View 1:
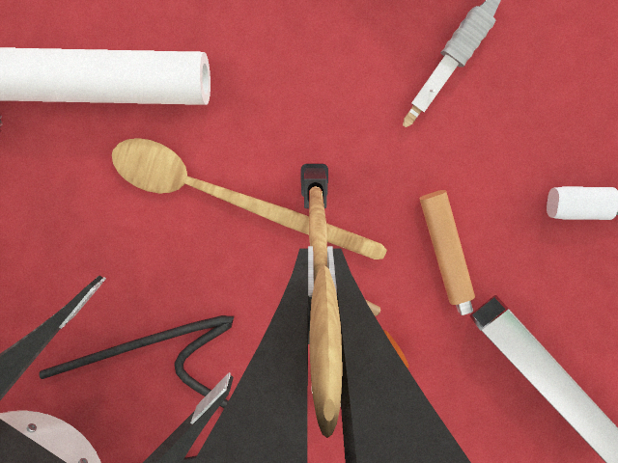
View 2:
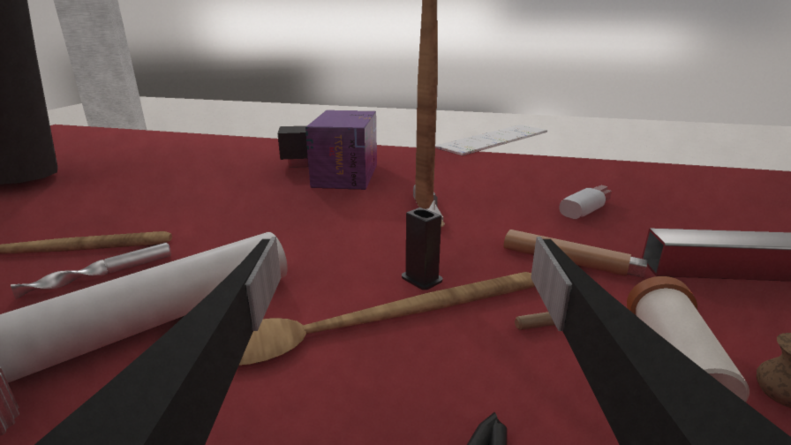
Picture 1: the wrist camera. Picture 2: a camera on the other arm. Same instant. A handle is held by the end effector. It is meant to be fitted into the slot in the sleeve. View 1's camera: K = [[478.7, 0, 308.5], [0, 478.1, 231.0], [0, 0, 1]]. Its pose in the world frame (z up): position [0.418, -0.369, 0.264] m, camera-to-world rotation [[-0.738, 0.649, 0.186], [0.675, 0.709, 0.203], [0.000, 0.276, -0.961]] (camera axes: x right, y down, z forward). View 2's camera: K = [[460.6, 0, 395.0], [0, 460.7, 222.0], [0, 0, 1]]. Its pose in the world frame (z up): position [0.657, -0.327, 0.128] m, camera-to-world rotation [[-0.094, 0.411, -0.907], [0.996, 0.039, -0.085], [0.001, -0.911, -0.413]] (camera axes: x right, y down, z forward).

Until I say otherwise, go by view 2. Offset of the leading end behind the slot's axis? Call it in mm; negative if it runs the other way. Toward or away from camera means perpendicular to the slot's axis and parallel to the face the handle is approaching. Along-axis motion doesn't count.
0
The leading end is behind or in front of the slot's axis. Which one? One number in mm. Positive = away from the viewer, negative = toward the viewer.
0
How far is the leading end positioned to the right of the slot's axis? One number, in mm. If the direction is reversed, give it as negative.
0
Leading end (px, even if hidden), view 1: (315, 195)
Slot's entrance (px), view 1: (315, 193)
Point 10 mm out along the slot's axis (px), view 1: (315, 198)
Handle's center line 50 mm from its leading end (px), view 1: (317, 222)
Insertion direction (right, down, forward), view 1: [0.00, -0.28, 0.96]
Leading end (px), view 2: (423, 206)
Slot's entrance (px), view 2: (423, 213)
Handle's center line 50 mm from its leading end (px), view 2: (426, 103)
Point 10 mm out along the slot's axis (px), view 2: (424, 194)
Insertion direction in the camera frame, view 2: [0.00, 0.91, 0.41]
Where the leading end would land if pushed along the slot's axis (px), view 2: (423, 213)
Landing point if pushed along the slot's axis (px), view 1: (315, 193)
